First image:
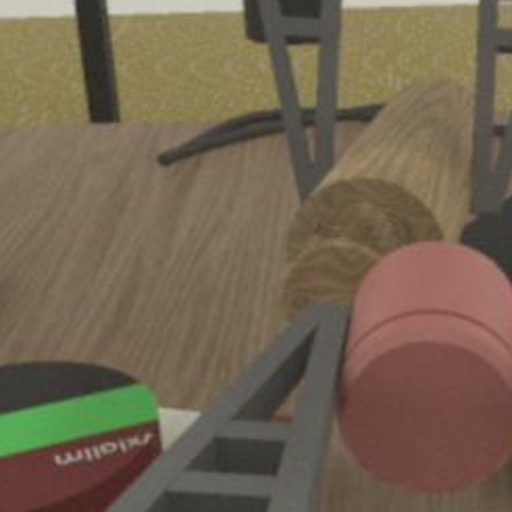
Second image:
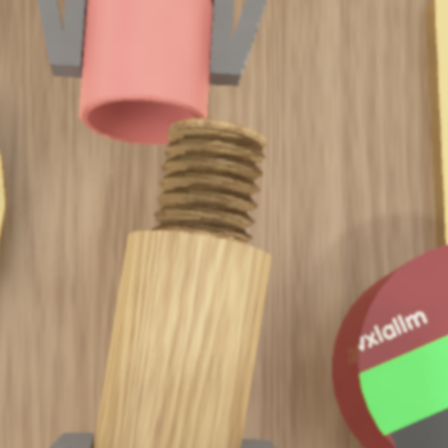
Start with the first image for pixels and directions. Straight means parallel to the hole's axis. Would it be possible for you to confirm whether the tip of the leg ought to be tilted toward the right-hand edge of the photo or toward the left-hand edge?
It ought to be tilted toward the right-hand edge.
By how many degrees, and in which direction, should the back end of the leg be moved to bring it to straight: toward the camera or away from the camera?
4°, toward the camera
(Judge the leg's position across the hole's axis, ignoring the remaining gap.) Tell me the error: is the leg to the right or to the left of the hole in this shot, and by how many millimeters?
To the left, 12 millimeters
